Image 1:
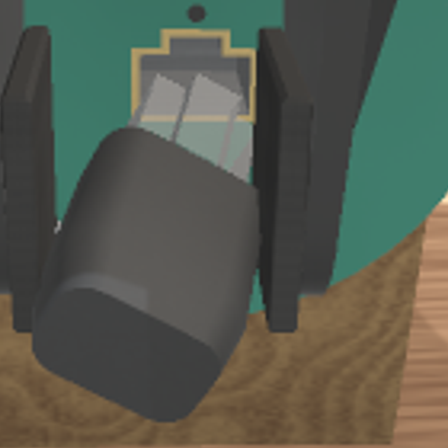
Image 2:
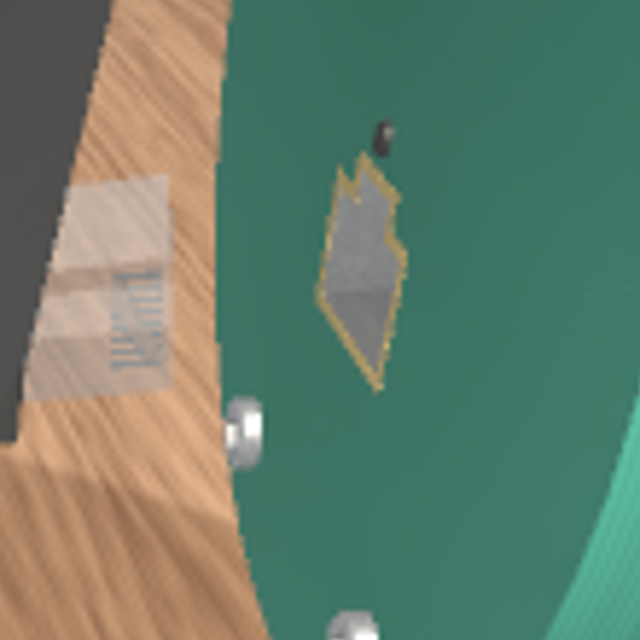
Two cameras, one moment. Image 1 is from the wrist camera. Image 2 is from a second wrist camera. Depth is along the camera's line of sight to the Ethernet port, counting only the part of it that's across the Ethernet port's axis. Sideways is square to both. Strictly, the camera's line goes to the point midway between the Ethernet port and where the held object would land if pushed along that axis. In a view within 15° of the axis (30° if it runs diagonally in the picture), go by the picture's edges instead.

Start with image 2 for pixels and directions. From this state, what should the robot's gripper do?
Swing the held Ethernet connector's back end 13° towards the camera, pivoting on its tip. Roll it 27° counterclockwise, as seen from its back end. Shift the held Ethernet connector 1 mm down in the image and 1 mm towards the camera. Then slide it straight in.
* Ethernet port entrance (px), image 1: [194, 85]
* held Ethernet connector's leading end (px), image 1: [193, 122]
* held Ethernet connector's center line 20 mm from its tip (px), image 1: [163, 226]
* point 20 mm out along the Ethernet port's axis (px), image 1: [208, 155]
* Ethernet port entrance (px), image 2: [358, 278]
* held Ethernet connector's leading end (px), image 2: [171, 283]
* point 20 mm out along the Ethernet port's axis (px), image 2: [51, 302]
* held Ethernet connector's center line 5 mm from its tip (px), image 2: [93, 291]
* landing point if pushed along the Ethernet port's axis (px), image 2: [355, 269]
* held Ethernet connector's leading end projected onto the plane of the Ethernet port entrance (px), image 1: [186, 83]
